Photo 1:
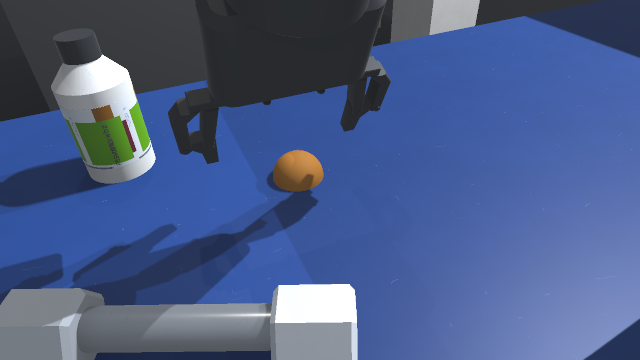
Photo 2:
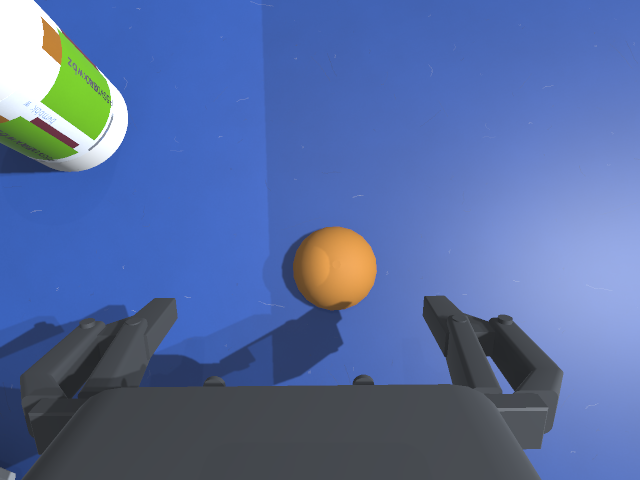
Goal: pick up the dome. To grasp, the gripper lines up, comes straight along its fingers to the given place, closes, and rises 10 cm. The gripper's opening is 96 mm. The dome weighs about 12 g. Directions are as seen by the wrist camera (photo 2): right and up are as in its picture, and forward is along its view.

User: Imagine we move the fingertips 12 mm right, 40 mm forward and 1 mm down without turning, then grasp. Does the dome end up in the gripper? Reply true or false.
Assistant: false

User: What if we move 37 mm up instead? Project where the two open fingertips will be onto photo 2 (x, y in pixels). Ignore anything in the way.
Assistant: (176, 212) and (423, 211)

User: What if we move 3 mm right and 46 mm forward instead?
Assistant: (214, 293) and (406, 291)

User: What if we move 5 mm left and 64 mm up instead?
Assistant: (162, 142) and (409, 141)

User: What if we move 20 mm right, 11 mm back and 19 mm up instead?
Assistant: (222, 261) and (486, 259)
